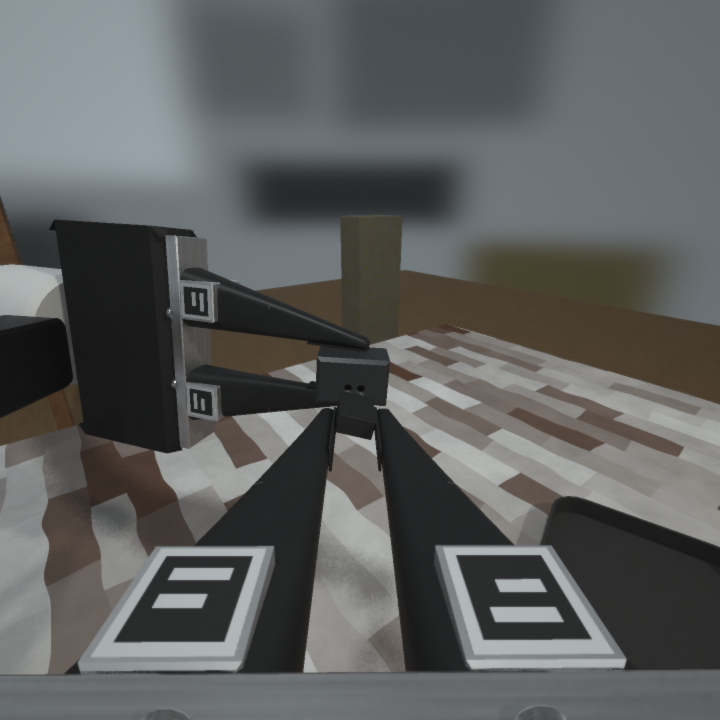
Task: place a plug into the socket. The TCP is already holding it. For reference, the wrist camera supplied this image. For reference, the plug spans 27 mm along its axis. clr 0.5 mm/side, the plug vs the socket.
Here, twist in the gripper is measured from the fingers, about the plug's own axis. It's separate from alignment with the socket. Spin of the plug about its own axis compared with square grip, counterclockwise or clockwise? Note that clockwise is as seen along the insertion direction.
Clockwise

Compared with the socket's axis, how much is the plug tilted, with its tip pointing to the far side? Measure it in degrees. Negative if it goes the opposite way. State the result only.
0

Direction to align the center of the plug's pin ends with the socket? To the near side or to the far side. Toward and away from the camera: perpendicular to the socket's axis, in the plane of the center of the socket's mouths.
Far side
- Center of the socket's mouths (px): (354, 388)
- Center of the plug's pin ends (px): (354, 394)
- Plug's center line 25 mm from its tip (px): (355, 425)
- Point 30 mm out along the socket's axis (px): (354, 422)
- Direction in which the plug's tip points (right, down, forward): [-0.02, -0.28, 0.96]
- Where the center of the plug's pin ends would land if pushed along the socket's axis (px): (354, 383)
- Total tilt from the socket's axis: 1°
